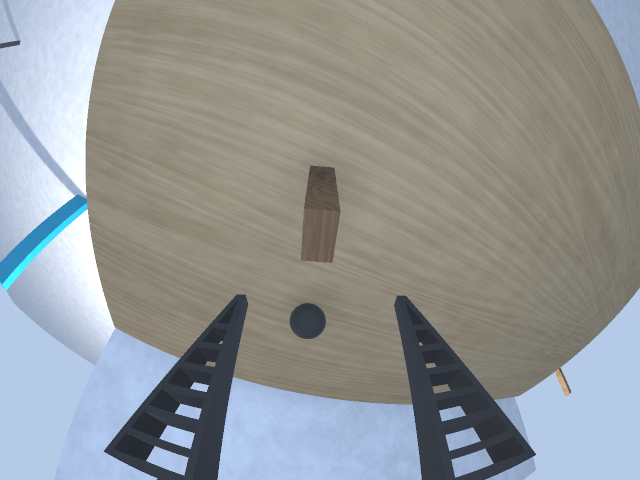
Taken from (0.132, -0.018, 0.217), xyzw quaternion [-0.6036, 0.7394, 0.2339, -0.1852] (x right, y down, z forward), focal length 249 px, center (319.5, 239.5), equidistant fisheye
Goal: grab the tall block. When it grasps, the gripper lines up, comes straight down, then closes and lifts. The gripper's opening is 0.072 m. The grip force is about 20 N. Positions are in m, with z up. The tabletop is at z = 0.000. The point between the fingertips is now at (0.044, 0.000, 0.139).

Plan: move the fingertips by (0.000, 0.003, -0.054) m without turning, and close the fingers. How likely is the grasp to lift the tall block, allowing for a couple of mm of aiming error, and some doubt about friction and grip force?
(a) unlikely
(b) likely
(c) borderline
c
